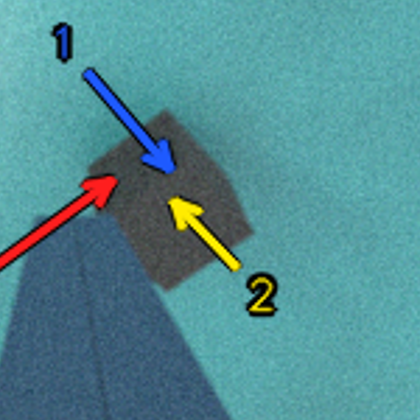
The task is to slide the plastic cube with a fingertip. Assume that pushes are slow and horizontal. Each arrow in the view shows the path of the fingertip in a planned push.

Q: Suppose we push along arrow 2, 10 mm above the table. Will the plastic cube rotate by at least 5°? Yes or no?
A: No
